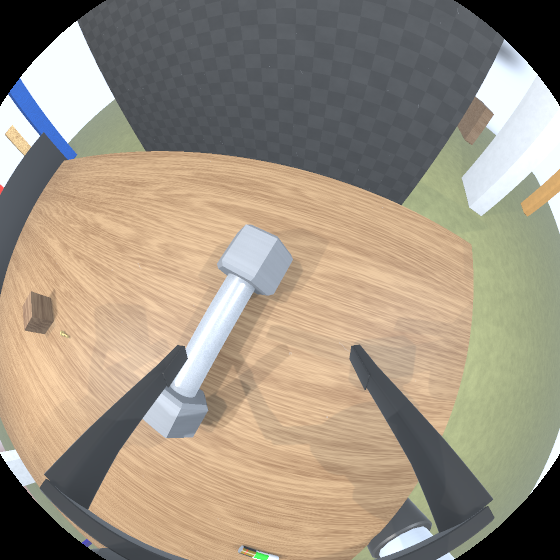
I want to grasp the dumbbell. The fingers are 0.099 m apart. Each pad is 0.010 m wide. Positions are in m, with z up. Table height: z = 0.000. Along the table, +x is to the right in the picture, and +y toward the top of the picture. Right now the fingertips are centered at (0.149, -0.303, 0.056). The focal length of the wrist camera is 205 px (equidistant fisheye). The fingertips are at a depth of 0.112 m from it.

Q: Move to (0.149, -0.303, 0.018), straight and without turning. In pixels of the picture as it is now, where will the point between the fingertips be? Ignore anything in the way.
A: (269, 352)

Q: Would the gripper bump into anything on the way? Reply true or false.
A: true

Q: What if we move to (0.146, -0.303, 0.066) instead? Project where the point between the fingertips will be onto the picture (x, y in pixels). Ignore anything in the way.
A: (257, 357)

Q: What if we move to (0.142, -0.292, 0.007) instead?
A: (262, 338)

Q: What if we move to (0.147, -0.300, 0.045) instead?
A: (263, 350)

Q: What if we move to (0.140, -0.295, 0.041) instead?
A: (253, 342)

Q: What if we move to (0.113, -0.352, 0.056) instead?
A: (207, 427)

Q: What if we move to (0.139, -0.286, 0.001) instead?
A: (259, 331)

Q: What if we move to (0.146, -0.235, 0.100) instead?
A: (253, 205)

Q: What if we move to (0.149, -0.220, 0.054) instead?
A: (268, 228)
